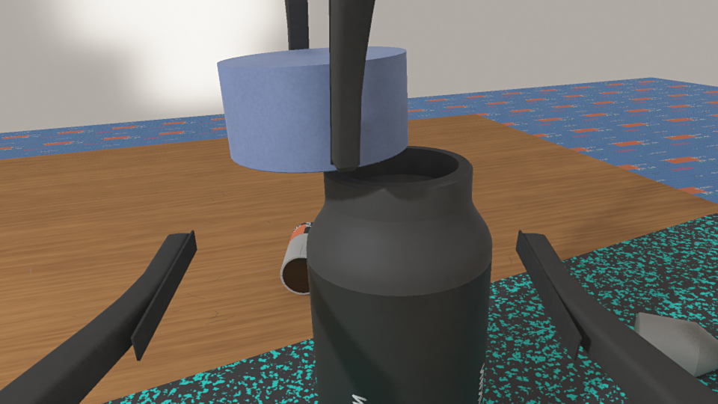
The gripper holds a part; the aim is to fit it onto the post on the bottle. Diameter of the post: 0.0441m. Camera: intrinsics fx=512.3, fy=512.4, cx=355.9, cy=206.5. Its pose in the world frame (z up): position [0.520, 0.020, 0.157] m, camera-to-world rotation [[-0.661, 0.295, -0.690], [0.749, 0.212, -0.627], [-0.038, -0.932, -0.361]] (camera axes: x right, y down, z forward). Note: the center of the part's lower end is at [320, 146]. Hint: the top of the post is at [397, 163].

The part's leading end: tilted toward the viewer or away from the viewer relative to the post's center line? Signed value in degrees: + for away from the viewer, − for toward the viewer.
0
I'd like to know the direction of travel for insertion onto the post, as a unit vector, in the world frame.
[0.00, 0.00, -1.00]
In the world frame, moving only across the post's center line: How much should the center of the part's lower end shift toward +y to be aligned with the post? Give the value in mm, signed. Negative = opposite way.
12.7
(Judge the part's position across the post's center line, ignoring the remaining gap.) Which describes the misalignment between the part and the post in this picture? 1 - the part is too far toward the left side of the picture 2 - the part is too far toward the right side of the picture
1
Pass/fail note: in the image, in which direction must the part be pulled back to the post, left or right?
Right
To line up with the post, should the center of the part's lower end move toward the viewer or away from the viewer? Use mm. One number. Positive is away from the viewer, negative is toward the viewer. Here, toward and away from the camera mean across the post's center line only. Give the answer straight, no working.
5.7
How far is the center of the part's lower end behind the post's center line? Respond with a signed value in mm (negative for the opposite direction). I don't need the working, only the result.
-5.7
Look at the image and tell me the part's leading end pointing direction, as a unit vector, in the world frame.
[-0.02, 0.01, -1.00]
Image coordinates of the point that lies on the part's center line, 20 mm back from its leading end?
[314, 73]
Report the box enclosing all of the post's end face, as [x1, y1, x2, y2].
[326, 145, 469, 186]
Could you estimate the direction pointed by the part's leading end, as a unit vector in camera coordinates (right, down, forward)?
[0.06, 0.93, 0.37]
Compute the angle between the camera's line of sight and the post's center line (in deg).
74°
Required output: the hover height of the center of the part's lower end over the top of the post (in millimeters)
7.6 mm
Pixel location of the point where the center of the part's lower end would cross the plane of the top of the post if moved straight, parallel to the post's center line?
[322, 172]
